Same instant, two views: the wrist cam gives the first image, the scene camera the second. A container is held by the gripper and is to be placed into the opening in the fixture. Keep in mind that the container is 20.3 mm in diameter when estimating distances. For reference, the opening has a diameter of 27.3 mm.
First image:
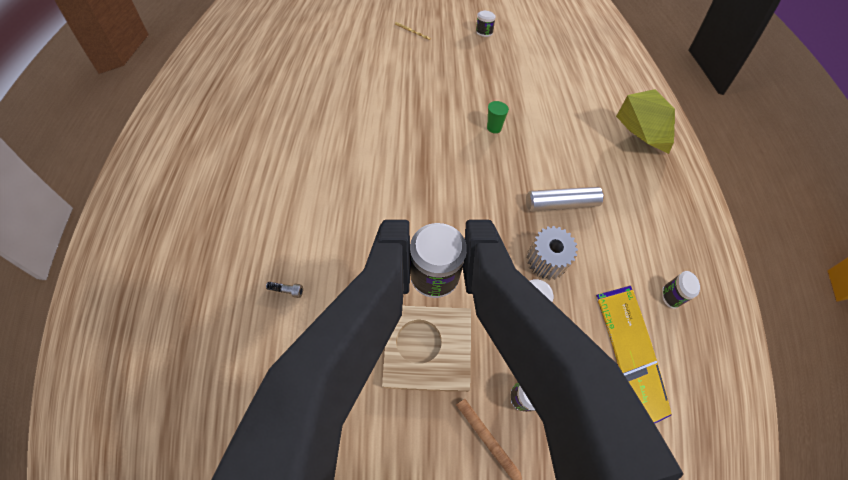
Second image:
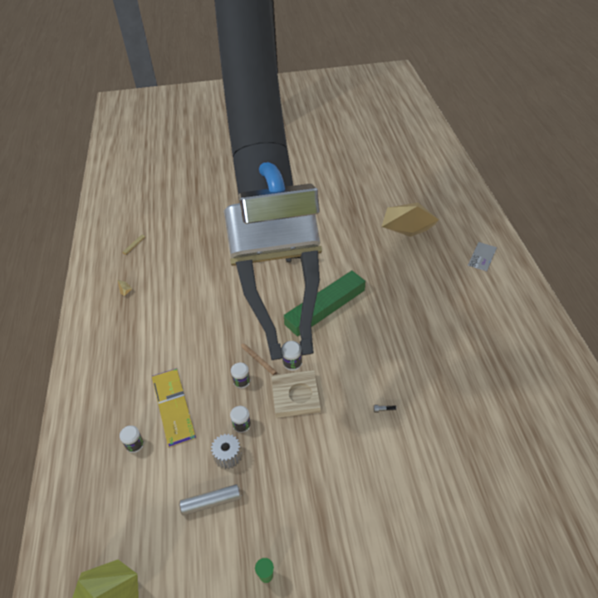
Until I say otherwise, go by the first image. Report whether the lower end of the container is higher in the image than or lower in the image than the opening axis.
Higher

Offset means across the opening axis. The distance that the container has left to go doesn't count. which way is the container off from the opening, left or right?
right

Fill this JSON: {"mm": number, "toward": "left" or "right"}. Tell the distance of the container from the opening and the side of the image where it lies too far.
{"mm": 7.4, "toward": "right"}
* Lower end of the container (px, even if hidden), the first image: [434, 276]
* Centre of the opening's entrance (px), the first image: [418, 341]
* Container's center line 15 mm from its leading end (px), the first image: [436, 260]
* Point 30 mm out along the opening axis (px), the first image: [418, 329]
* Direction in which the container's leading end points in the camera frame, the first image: [-0.03, 0.50, 0.86]
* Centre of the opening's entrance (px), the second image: [300, 393]
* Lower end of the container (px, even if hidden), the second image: [292, 362]
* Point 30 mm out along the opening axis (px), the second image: [299, 378]
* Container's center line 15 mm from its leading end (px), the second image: [291, 355]
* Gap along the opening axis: 77.1 mm
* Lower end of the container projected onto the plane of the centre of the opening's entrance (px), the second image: [295, 402]
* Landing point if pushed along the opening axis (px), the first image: [431, 324]

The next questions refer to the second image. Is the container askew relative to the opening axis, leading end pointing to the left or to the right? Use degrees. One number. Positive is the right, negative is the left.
2

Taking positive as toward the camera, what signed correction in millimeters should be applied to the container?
-11.5 mm

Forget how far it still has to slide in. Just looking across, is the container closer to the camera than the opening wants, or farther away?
closer
